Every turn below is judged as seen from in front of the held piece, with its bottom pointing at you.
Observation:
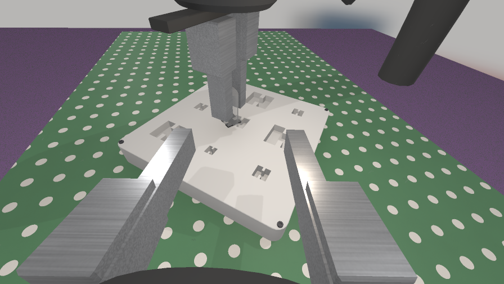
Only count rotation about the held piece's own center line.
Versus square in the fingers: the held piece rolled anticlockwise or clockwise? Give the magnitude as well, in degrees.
27° anticlockwise
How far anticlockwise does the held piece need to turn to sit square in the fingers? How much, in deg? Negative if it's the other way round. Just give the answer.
-27
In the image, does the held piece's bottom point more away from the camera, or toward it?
Away
